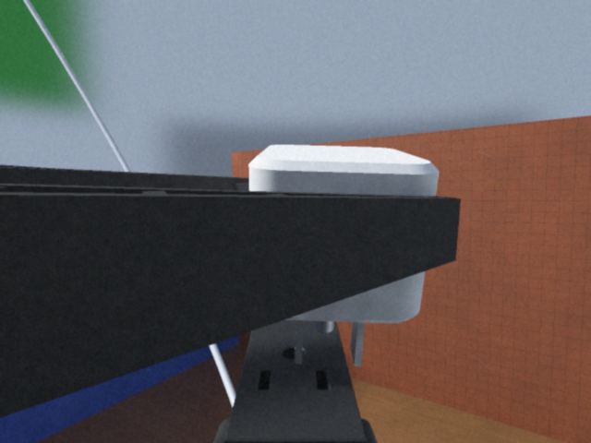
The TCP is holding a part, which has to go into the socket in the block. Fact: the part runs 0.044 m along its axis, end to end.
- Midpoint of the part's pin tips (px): (325, 343)
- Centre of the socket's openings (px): (293, 365)
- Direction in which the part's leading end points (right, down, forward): [-0.03, 0.96, 0.28]
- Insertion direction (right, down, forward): [0.00, 0.99, 0.17]
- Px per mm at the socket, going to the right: 4.2
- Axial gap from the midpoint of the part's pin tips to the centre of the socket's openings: 5.0 mm
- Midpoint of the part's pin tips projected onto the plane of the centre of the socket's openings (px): (325, 362)
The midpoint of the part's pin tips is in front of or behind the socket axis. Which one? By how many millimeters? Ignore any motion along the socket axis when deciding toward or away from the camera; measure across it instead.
Behind, 1.6 mm
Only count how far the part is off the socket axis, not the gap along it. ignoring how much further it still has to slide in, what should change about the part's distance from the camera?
make it closer
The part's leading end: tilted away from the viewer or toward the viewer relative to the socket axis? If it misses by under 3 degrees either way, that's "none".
Away
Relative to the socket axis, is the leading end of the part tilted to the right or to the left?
Left
